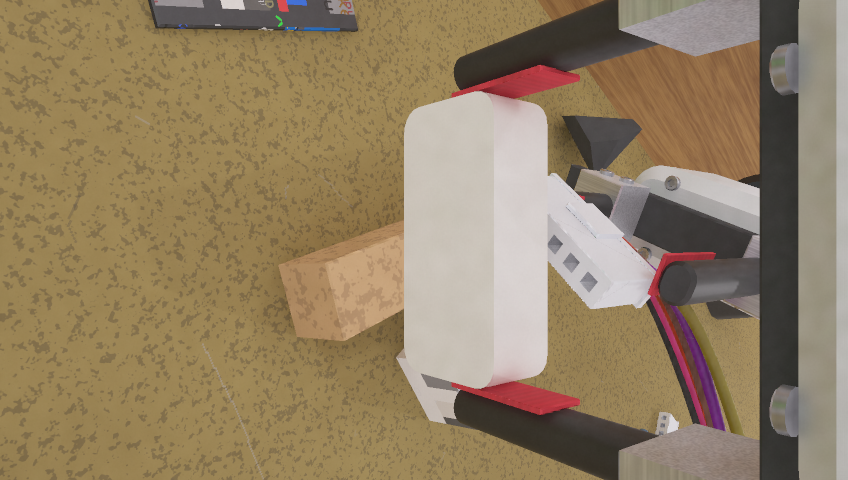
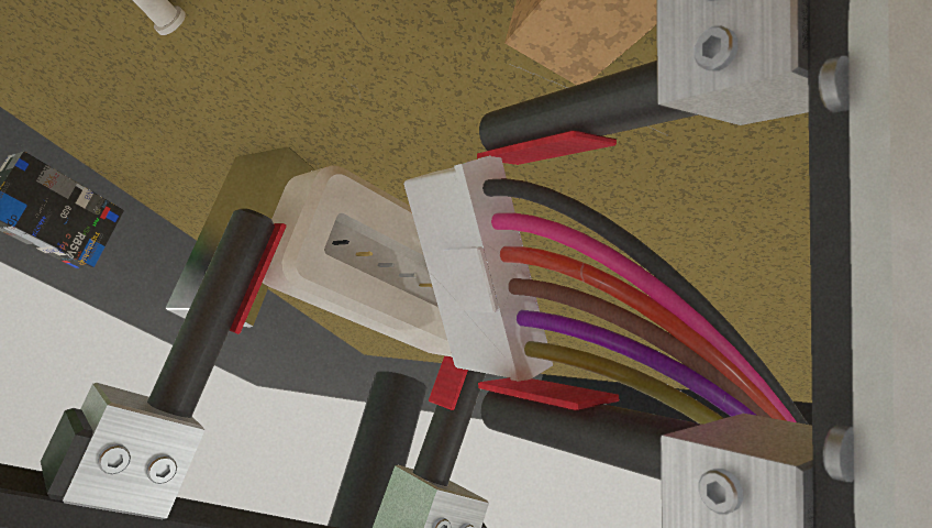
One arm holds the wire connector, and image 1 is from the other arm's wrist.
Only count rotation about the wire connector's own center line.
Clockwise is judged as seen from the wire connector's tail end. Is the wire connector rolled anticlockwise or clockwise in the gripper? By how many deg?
anticlockwise, 18°
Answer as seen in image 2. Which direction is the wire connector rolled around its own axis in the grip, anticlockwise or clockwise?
anticlockwise
